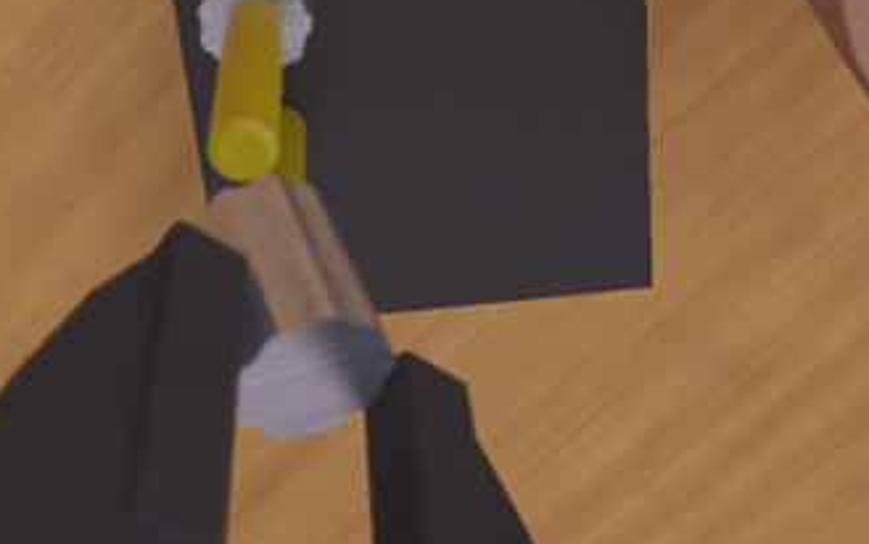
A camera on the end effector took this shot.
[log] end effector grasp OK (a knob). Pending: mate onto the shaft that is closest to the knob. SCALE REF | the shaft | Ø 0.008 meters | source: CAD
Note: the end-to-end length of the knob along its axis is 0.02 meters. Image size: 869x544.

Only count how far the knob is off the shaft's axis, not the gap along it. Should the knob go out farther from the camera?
No
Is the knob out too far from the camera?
Yes
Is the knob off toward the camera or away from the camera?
away from the camera
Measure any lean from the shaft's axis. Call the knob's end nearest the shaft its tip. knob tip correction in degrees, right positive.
18
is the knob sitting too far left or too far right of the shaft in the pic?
too far right
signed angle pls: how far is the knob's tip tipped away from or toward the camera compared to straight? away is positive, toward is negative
-11°
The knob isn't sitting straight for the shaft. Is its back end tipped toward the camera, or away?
Away
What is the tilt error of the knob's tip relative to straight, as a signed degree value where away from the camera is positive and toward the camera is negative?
-11°
